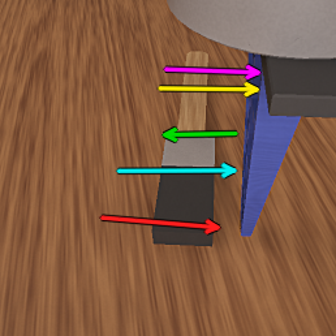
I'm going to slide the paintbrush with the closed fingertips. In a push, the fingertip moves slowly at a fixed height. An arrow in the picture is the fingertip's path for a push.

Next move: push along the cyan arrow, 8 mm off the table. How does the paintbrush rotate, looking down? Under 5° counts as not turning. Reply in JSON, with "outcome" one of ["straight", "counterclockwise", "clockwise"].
{"outcome": "counterclockwise"}
